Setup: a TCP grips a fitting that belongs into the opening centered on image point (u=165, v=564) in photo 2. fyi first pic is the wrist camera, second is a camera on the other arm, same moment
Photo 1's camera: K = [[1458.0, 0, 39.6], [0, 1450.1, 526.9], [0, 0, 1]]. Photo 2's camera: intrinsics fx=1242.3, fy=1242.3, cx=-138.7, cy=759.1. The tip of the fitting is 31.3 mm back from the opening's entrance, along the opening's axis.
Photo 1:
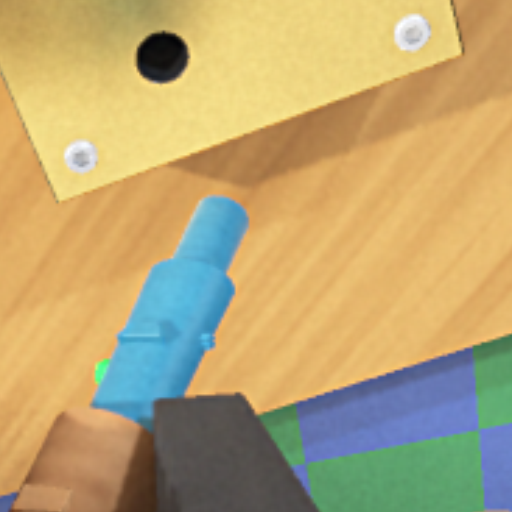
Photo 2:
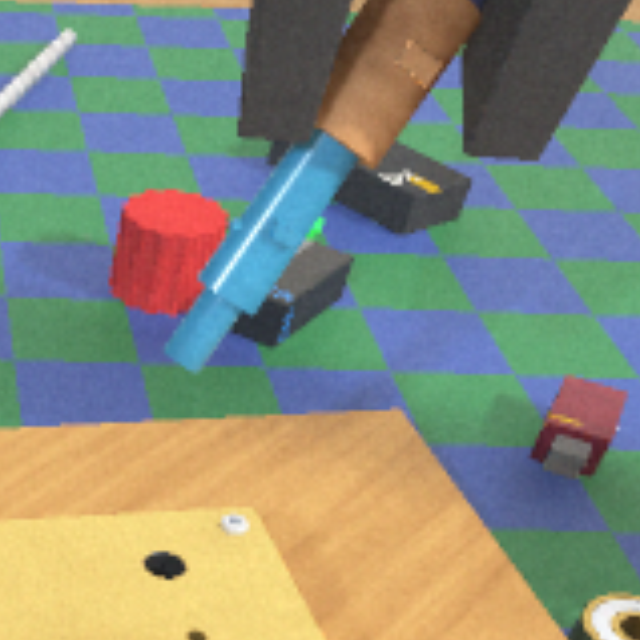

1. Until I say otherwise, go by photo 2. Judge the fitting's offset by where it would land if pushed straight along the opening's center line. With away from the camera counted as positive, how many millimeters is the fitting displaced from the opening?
4.8 mm
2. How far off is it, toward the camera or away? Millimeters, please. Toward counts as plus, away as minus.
-4.8 mm
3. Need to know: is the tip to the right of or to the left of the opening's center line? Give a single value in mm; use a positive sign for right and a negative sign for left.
-5.0
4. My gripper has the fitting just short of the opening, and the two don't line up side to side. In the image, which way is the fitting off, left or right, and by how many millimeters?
Left, 5.0 mm
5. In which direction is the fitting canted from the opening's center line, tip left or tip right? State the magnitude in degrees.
left, 22.2 degrees
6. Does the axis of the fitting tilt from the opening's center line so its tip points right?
no
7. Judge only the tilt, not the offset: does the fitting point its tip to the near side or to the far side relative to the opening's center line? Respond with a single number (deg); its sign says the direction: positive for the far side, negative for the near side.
-23.9
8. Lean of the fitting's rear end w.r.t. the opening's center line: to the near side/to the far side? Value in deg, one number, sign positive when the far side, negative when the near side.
23.9
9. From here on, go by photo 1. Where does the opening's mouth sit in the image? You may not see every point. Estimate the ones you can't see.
(162, 58)
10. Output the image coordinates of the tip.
(223, 214)
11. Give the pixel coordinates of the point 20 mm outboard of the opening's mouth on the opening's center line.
(173, 126)
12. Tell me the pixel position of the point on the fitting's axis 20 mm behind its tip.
(157, 355)
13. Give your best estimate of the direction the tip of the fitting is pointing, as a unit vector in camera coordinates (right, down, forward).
[0.39, -0.82, 0.43]
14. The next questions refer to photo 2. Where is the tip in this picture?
(180, 361)
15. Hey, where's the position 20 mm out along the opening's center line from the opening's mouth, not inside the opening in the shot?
(193, 456)
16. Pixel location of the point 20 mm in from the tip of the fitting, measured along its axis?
(272, 228)
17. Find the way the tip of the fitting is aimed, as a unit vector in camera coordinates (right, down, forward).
[-0.49, 0.74, 0.46]
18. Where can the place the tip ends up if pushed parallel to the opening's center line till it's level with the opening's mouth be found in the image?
(137, 539)
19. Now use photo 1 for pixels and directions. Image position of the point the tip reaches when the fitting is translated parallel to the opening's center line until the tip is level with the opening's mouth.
(199, 97)
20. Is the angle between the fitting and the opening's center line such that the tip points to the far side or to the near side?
near side
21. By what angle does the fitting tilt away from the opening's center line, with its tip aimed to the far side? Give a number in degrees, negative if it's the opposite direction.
-16.8
